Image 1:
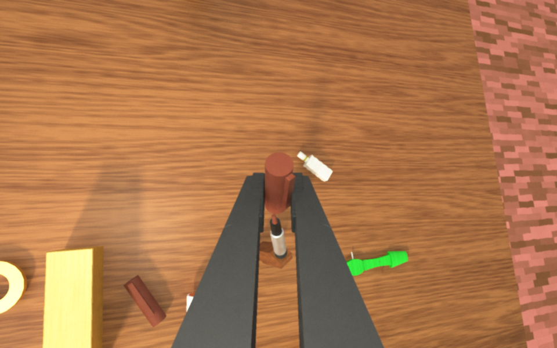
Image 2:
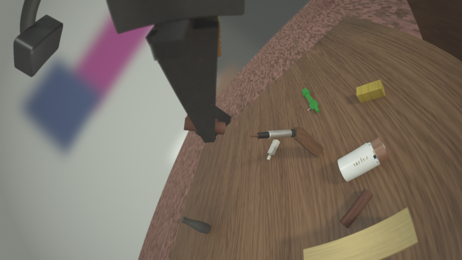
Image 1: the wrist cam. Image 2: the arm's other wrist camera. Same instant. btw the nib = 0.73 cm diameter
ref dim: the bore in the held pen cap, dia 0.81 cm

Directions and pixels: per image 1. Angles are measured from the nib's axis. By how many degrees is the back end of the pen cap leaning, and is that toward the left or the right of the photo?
6.0°, toward the right.
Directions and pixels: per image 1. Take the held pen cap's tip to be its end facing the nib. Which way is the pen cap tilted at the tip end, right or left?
Left
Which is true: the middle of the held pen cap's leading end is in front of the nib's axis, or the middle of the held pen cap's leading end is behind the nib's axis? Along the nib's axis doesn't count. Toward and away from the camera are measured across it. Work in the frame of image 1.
In front
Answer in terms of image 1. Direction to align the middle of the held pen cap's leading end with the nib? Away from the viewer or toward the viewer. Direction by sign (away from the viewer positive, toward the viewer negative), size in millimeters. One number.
10.9
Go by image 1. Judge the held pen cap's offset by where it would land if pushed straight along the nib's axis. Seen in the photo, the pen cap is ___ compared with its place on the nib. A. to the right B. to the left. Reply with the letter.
A
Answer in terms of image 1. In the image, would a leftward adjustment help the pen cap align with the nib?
Yes
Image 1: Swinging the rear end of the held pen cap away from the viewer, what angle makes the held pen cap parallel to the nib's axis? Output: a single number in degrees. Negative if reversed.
8.0
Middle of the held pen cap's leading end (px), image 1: (276, 203)
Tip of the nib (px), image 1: (273, 215)
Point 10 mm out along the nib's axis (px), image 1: (272, 206)
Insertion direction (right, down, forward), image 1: [0.09, 0.61, 0.78]
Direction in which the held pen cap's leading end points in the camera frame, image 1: [-0.04, 0.52, 0.86]
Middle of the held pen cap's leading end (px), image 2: (224, 128)
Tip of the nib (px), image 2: (250, 136)
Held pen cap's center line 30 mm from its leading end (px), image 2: (193, 124)
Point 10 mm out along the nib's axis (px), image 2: (241, 136)
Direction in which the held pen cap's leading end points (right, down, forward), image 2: [0.96, 0.12, 0.27]
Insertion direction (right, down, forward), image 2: [0.97, -0.05, 0.24]
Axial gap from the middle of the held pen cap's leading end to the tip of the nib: 29.1 mm
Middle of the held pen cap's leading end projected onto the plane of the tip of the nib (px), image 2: (252, 127)
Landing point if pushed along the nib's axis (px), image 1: (280, 230)
